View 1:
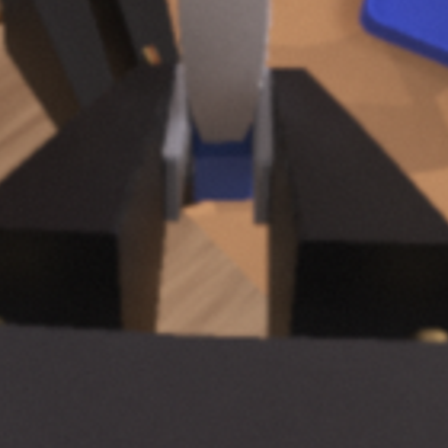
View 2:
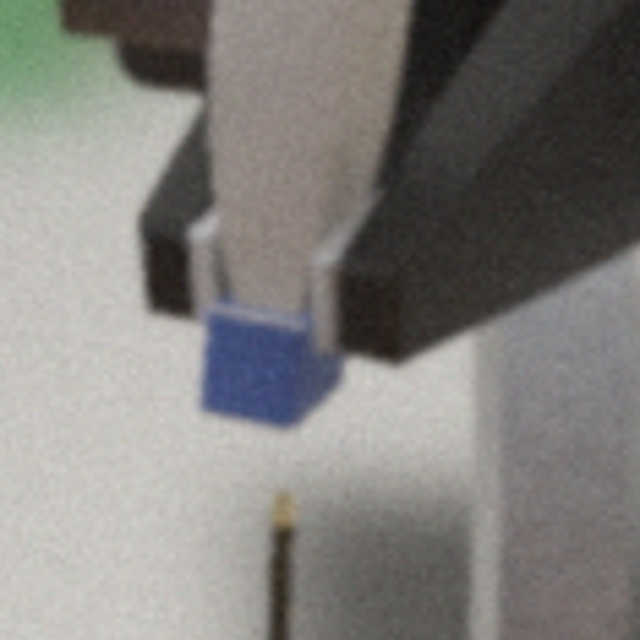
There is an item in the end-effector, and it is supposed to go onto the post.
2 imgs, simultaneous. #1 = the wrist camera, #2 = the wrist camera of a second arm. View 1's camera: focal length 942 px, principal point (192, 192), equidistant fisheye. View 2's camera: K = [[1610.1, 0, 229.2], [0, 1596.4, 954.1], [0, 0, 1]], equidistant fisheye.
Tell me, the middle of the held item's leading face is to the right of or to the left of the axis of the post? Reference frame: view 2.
left
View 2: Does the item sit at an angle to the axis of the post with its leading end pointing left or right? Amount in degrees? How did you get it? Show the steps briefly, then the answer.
Leading end at (272, 399)
30 mm back along its center line: (308, 75)
If it were straight, that would be at (283, 70)
The difference has a component of 24.8 px right
At about 12.07 px/mm, that's 24.8 / 12.07 = 2.1 mm
Its rear end leans asin(2.1 / 30) = 4° that way, so its leading end points left
=> 4° left
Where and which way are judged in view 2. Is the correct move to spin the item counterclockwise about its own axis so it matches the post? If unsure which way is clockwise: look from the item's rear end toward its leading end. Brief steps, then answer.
Across its leading end, its midline runs from (226, 389) to (319, 410)
Matched to the post, that would run from (222, 394) to (322, 405)
So it's rolled about 18° clockwise
=> yes
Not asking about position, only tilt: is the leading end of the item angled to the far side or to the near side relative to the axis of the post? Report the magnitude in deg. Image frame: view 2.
6° to the far side
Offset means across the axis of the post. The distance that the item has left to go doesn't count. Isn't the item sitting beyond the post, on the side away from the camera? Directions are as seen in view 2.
Yes
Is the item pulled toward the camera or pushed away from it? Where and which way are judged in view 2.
pushed
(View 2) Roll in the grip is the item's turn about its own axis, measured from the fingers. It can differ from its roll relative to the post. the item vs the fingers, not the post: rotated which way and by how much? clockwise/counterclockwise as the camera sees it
counterclockwise, 5°
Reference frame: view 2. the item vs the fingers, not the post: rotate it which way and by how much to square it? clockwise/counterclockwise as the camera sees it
clockwise, 5°
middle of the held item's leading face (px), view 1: (221, 168)
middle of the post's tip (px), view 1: (155, 59)
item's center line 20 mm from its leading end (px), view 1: (221, 67)
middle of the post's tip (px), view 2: (284, 503)
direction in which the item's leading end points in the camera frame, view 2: [-0.09, 0.76, 0.64]
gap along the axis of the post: 1.4 mm
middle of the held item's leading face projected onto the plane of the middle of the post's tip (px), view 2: (272, 414)
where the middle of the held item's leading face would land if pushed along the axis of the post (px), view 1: (220, 173)
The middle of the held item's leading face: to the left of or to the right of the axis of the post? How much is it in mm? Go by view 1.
12.6 mm right
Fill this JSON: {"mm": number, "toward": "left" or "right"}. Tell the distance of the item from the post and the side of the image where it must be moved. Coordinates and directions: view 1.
{"mm": 12.6, "toward": "left"}
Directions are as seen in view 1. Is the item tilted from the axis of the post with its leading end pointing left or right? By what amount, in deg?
6° right
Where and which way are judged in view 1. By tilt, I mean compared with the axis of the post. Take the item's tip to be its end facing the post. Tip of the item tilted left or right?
Right
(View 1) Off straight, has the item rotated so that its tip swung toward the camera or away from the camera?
Toward the camera
